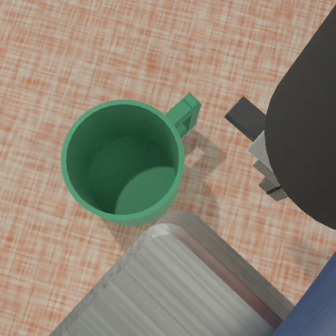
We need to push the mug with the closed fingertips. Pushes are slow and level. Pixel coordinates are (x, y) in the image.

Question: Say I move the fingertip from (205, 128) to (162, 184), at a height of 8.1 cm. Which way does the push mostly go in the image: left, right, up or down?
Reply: down

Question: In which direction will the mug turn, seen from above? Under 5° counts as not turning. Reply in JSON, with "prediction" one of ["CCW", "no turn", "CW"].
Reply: {"prediction": "CW"}
